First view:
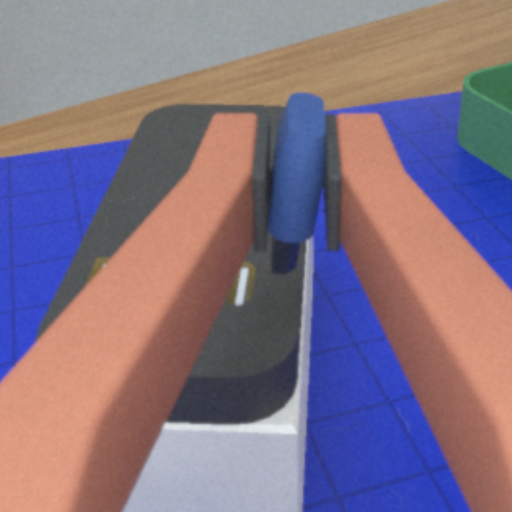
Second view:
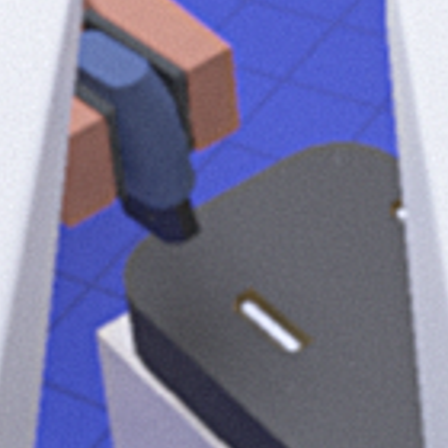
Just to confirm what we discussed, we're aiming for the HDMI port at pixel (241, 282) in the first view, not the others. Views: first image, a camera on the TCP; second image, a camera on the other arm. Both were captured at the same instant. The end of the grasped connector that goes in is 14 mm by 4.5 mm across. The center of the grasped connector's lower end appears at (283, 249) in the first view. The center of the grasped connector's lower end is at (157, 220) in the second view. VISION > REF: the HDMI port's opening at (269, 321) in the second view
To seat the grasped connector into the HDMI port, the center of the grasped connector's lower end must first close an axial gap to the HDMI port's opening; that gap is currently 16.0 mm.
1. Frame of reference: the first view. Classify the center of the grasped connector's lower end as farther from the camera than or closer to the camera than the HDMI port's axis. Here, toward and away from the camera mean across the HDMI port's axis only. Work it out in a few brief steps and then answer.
The first view: tip at (283, 249), HDMI port at (241, 282)
The second view: tip at (157, 220), HDMI port at (269, 321)
Let g be the gap along the axis, d the offset away from the first view's camera, and s the offset to the right in the first view
s ≈ 8.1 mm
In the first view it looks 5.3 mm out along the axis: 0.79 g + 0.61 d - 0.02 s = 5.3
In the second view it looks 14.4 mm out along the axis: 0.74 g - 0.52 d - 0.43 s = 14.4
Solving: g = 15.9 mm, d = -11.7 mm
Answer: Closer
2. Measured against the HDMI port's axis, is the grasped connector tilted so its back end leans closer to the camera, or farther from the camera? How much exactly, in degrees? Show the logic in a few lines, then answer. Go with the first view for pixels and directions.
Tip at (283, 249)
20 mm back along its center line: (299, 156)
If it were straight, that would be at (282, 151)
The difference has a component of 3.6 px closer to the camera
At about 2.88 px/mm, that's 3.6 / 2.88 = 1.2 mm
Its back end leans asin(1.2 / 20) = 3° that way, so its tip points farther from the camera
Answer: 3° closer
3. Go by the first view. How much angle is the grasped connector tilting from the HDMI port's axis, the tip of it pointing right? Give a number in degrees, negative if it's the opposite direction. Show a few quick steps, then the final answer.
Tip at (283, 249)
20 mm back along its center line: (299, 156)
If it were straight, that would be at (282, 151)
The difference has a component of 16.4 px right
At about 6.02 px/mm, that's 16.4 / 6.02 = 2.7 mm
Its back end leans asin(2.7 / 20) = 8° that way, so its tip points left
Answer: -8
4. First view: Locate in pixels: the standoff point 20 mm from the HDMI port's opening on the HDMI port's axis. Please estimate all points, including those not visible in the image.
(238, 197)
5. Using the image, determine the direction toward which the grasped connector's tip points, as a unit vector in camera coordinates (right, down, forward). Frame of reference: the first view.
[-0.14, 0.84, 0.53]
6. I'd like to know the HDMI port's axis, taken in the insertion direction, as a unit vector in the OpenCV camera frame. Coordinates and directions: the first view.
[0.00, 0.87, 0.49]
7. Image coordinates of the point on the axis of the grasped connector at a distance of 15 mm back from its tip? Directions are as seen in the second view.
(129, 135)
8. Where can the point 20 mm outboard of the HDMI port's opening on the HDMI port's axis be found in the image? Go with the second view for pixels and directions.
(258, 205)
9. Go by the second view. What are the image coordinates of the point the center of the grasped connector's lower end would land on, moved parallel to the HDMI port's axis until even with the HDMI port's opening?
(169, 312)
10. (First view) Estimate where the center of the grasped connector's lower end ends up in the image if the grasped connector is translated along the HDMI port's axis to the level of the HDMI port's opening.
(284, 319)
